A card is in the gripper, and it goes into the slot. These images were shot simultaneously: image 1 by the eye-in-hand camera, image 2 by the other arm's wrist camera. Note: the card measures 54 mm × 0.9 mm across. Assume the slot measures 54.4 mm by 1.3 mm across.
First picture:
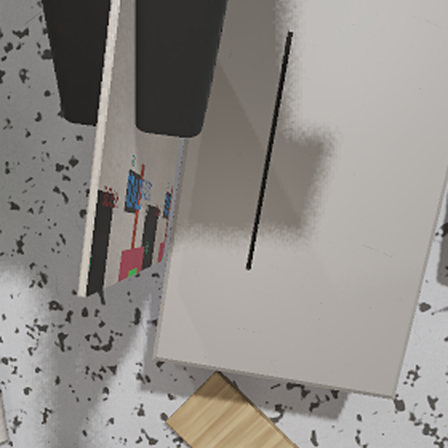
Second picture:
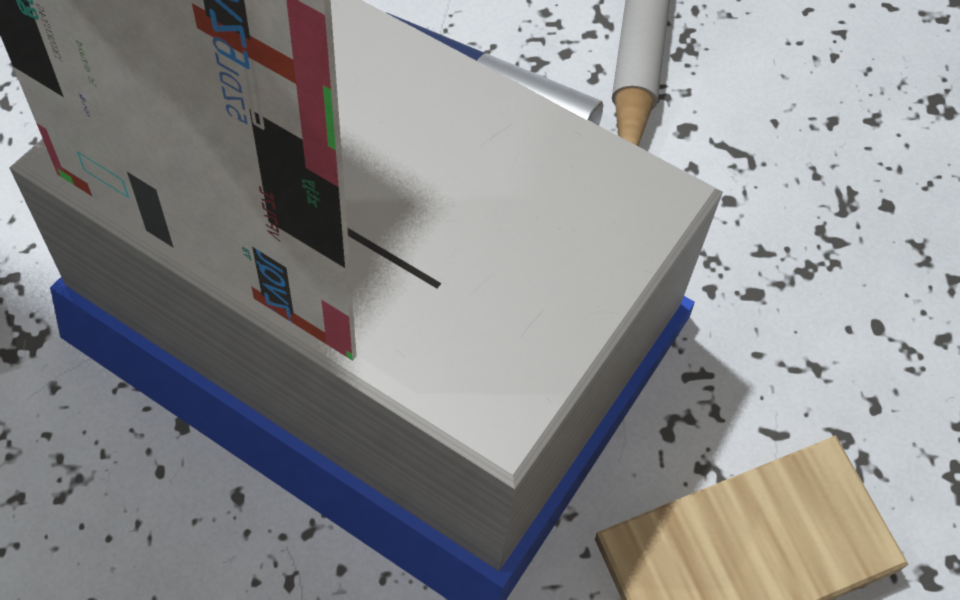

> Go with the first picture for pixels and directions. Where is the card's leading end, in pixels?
(177, 141)

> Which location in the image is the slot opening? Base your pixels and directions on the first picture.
(268, 156)

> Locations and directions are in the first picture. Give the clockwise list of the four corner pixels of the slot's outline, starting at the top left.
(286, 36), (292, 37), (251, 266), (246, 265)

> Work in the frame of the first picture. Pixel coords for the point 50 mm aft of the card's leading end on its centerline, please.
(153, 99)

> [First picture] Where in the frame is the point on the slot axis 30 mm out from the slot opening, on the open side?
(276, 138)

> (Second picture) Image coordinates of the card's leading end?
(201, 262)

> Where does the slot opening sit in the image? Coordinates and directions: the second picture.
(296, 201)

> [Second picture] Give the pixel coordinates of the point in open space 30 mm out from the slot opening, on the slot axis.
(277, 68)

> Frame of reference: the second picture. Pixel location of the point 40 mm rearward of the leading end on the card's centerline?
(148, 66)

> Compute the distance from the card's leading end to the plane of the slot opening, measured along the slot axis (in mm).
9 mm

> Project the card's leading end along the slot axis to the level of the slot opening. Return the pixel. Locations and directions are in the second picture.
(210, 296)

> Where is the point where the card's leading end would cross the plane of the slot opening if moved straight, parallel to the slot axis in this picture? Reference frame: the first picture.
(181, 146)

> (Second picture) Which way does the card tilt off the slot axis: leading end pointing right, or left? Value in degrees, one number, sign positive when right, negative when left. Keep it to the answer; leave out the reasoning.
0

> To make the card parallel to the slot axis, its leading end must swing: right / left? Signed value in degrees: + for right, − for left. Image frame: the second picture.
0

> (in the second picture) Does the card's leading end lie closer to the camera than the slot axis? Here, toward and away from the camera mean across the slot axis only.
yes

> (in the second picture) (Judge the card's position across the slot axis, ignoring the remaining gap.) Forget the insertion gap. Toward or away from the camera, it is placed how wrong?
Too much toward the camera
